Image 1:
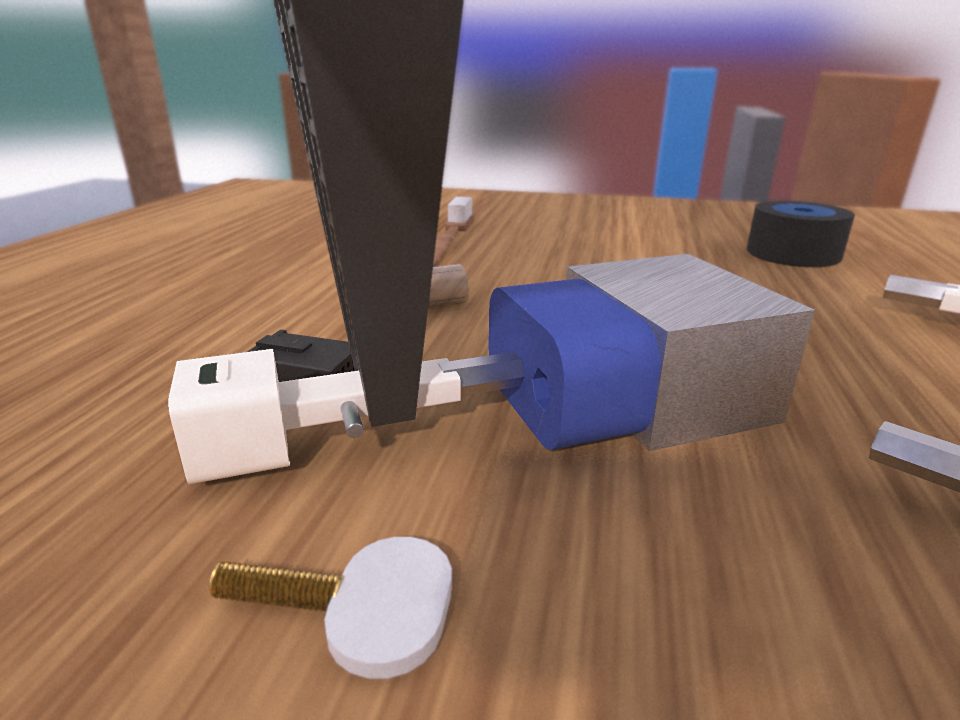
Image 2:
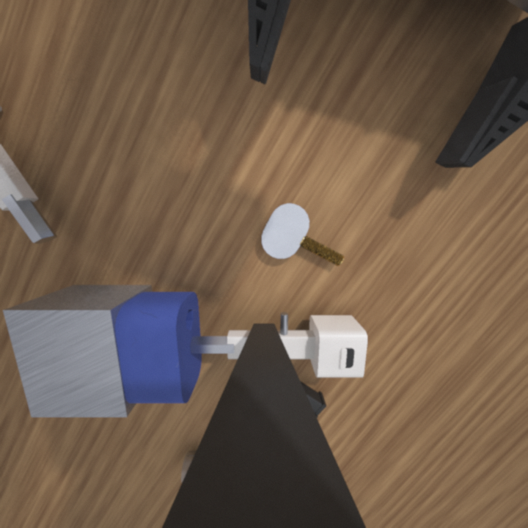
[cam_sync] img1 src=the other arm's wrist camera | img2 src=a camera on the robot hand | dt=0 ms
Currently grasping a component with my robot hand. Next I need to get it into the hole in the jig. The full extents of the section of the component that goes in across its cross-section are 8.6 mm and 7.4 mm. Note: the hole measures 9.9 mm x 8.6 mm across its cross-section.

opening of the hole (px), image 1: [540, 389]
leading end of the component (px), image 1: [518, 368]
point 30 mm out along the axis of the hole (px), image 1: [410, 410]
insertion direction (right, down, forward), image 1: [0.95, -0.14, 0.29]
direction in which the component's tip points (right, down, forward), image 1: [0.95, -0.14, 0.29]
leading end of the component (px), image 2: [192, 344]
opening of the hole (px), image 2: [189, 319]
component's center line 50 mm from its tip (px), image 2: [300, 344]
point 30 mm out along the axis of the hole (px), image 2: [257, 319]
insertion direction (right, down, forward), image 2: [-1.00, 0.00, 0.00]
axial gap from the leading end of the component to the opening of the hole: 0 mm
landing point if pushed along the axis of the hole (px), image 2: [192, 344]
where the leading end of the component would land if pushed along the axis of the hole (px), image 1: [518, 368]
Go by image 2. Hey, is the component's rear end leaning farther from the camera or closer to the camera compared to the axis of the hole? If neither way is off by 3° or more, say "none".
none
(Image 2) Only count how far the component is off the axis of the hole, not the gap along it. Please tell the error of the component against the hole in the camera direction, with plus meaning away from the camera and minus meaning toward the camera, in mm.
+7 mm
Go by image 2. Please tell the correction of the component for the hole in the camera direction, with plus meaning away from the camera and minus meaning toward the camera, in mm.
-7 mm
